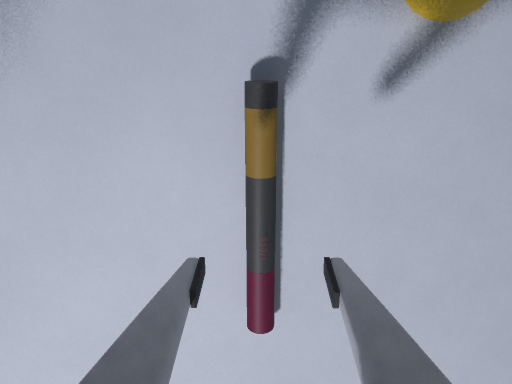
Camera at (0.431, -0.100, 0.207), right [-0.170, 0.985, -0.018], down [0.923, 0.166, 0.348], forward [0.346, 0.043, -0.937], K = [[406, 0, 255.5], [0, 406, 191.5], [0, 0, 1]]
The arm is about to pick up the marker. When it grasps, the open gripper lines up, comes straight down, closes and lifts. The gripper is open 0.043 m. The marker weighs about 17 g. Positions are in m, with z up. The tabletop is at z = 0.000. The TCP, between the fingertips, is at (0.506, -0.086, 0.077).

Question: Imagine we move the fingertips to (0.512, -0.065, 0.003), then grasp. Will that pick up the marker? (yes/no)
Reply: no

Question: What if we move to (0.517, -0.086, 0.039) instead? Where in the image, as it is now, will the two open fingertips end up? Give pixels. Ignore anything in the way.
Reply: (213, 242) and (306, 241)

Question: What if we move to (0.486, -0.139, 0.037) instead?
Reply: (104, 157) and (202, 157)

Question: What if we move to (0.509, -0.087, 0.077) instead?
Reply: (203, 271) and (320, 271)

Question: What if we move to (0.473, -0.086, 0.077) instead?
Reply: (217, 180) and (345, 179)

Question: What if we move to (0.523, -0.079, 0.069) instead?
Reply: (221, 294) and (329, 294)

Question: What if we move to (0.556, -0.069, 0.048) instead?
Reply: (236, 330) and (327, 330)

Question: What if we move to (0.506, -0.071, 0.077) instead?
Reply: (245, 270) and (363, 270)
